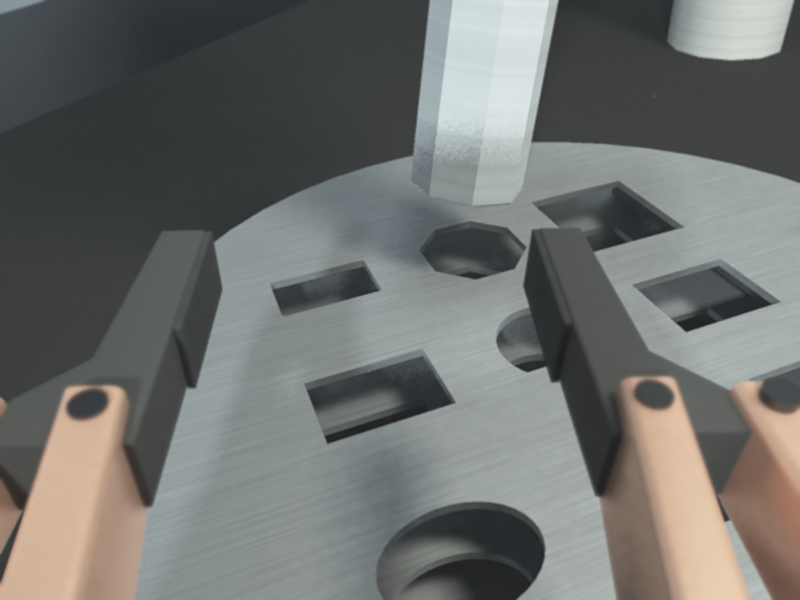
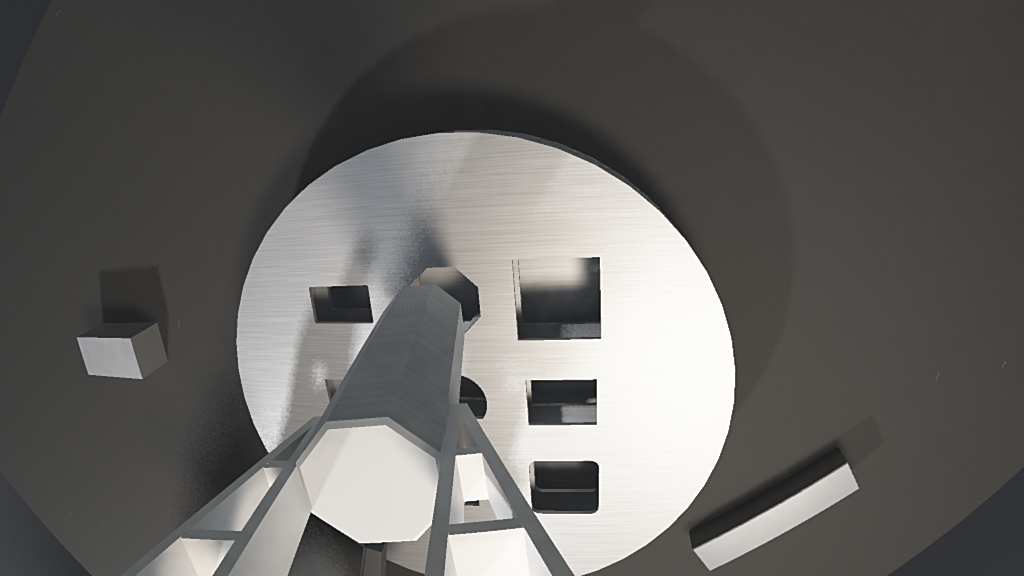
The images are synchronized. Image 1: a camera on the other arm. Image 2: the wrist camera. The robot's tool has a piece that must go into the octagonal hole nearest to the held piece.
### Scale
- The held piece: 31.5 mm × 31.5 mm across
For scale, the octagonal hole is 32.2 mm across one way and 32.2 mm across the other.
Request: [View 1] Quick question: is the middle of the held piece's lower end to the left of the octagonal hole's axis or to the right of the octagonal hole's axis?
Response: left
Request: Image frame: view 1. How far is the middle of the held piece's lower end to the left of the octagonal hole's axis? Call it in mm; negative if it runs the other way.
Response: 2
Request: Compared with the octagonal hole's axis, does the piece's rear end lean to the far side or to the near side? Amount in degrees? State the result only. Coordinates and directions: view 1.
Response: 8° to the far side
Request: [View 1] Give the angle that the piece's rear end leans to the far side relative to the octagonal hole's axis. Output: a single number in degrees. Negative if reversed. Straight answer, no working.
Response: 8
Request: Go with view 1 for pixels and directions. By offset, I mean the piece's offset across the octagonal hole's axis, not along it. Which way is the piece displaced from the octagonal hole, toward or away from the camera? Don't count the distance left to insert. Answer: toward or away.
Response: toward
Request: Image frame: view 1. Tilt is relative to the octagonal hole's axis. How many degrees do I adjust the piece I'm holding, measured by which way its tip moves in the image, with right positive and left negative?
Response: 8°
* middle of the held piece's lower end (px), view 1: (466, 188)
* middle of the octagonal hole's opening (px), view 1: (472, 248)
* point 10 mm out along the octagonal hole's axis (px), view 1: (472, 222)
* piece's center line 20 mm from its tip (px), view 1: (475, 123)
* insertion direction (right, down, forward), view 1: [0.06, 0.80, 0.60]
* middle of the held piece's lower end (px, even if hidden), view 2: (424, 322)
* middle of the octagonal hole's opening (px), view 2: (443, 302)
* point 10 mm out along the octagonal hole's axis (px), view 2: (437, 310)
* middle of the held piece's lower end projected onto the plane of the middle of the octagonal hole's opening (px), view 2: (438, 303)
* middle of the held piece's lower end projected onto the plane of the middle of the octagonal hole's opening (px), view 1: (466, 250)
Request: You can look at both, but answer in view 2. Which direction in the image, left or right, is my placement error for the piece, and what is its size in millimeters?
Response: Left, 2 mm
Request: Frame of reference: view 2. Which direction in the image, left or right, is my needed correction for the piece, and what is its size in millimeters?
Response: Right, 2 mm
